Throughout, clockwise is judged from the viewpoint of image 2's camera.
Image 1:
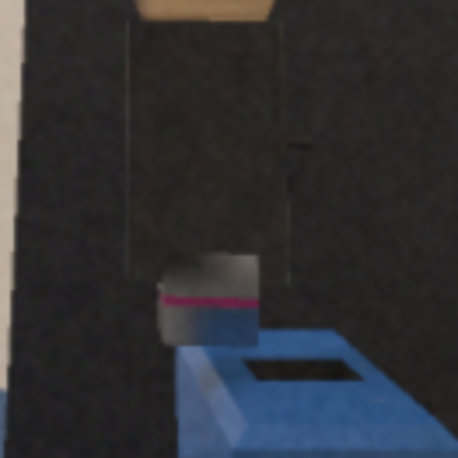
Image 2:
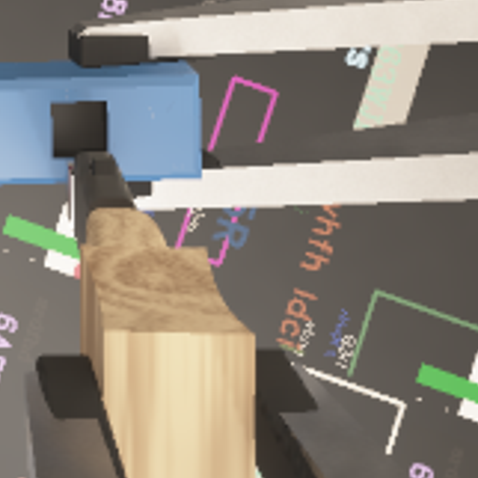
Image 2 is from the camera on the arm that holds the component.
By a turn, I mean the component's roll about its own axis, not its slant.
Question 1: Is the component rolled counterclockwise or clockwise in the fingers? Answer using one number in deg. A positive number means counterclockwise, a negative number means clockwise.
-2
